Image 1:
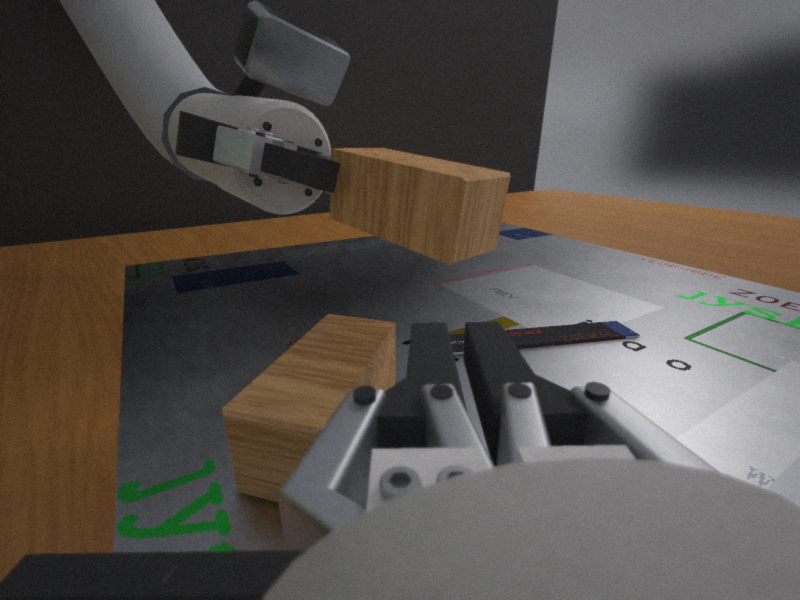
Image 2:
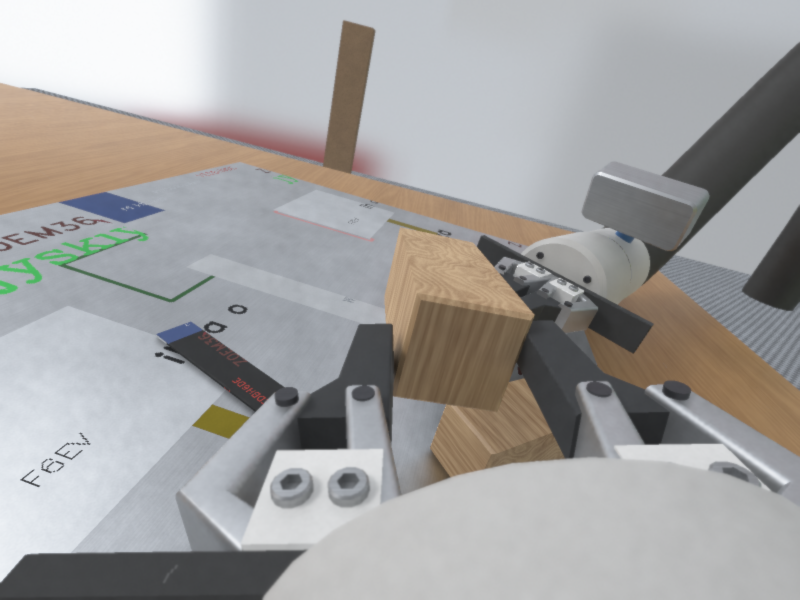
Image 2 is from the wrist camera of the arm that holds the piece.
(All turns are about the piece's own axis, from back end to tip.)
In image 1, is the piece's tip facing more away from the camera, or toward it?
toward
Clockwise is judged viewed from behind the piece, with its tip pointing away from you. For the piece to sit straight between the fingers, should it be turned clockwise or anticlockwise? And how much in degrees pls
anticlockwise, 14 degrees
